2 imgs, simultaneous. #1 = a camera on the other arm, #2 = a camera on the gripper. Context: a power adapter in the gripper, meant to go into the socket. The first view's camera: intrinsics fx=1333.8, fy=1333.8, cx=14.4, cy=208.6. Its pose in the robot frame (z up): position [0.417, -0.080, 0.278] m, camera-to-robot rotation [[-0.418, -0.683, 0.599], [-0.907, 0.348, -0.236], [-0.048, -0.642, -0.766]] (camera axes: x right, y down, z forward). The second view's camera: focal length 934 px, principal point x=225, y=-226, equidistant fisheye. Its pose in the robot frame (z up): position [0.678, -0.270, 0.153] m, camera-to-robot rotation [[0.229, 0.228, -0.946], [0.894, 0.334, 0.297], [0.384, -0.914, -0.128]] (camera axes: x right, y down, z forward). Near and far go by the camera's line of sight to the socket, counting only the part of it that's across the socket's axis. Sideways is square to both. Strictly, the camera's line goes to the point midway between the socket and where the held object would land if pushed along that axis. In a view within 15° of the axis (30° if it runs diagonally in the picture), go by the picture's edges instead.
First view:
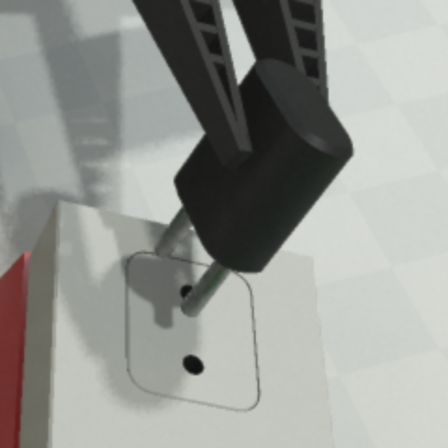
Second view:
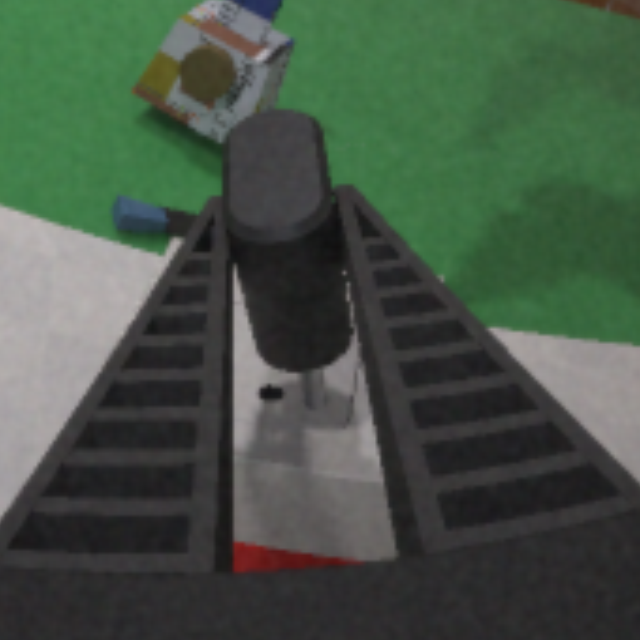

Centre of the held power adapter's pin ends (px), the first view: x=173, y=281
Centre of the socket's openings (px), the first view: x=191, y=328
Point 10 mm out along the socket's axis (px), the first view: x=209, y=303
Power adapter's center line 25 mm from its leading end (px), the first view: x=235, y=198
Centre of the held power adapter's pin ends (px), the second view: x=313, y=362
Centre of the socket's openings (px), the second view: x=279, y=363
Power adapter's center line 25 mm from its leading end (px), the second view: x=295, y=277
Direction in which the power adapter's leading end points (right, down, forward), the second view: [0.17, 0.95, 0.27]
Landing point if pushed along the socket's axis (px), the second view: x=308, y=389
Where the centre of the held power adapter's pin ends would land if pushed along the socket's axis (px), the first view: x=162, y=298

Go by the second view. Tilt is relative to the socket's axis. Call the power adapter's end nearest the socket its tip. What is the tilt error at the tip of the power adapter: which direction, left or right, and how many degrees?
Right, 12.1°

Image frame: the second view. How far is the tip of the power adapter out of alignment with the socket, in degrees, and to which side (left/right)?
12.1 degrees, right

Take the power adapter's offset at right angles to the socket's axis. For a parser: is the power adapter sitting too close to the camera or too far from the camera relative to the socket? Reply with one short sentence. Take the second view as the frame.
It is too close to the camera.

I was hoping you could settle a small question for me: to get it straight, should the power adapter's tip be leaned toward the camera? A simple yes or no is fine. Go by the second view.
Yes

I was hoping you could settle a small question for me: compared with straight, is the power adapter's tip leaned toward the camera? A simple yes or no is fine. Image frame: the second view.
No

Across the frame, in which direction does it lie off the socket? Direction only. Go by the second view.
right

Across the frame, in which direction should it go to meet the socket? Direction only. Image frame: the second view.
left

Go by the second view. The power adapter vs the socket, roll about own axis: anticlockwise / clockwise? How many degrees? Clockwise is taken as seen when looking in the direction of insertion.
11.6° anticlockwise

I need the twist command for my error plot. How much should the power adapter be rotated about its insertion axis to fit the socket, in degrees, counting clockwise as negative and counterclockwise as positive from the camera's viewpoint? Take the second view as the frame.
-11.6°
